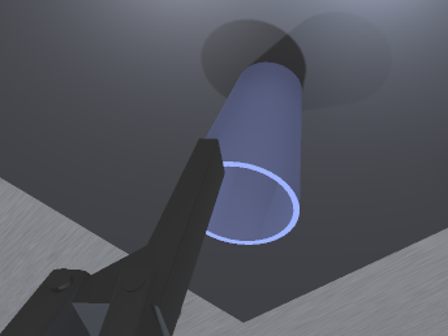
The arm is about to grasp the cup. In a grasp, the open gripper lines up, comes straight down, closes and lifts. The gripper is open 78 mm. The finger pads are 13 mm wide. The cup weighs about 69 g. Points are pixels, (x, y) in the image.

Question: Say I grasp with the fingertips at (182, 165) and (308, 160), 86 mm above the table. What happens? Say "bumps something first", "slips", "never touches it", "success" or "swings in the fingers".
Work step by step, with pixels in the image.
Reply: Way in: clear.
The fingers overlap it by 28 mm from their tips.
Width at the pads: 68 mm
Once gripped, the pads press on it head-on.
Weight: about 69 g
Center of mass: (256, 138), 7 mm horizontally from the middle of where it's gripped
The pads can hold that.
Answer: success
